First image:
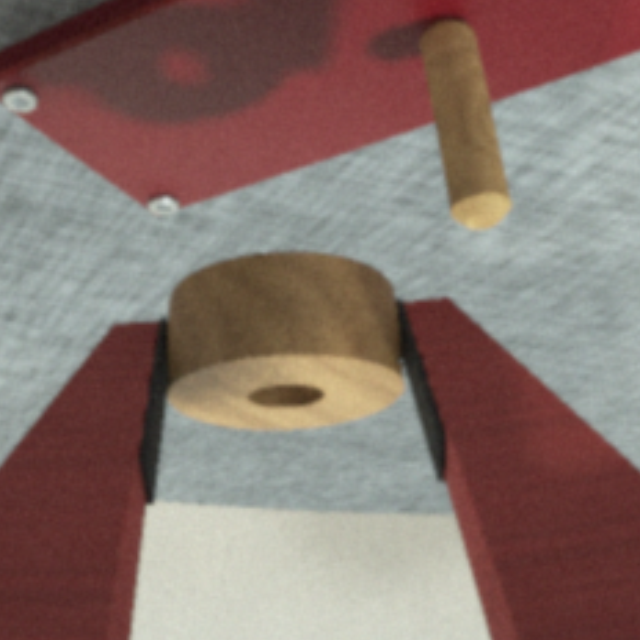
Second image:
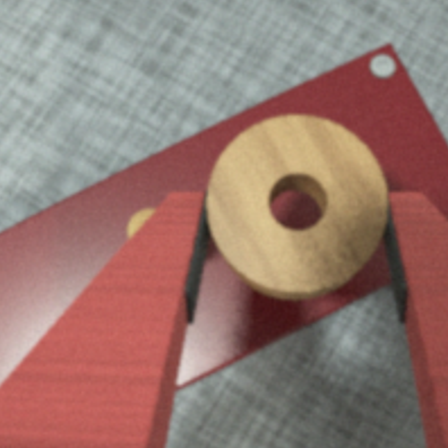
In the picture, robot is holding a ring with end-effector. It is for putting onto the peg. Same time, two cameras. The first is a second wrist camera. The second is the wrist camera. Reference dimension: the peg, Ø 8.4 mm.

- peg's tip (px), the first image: (483, 221)
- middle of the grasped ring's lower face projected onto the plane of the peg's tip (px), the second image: (294, 226)
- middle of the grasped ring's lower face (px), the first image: (282, 300)
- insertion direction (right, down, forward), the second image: [-0.01, 0.18, 0.98]
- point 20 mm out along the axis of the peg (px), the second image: (127, 207)
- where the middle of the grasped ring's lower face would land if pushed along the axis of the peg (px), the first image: (278, 239)
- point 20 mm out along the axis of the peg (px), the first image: (507, 359)
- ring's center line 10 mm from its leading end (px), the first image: (285, 373)
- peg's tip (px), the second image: (147, 228)
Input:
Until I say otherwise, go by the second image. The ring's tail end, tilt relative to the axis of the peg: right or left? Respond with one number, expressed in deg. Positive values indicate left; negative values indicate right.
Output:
-1
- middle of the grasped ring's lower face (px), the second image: (295, 217)
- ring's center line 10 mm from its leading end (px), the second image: (297, 205)
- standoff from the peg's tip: 9.0 mm
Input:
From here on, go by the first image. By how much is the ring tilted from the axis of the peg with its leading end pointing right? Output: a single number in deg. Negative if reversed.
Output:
1
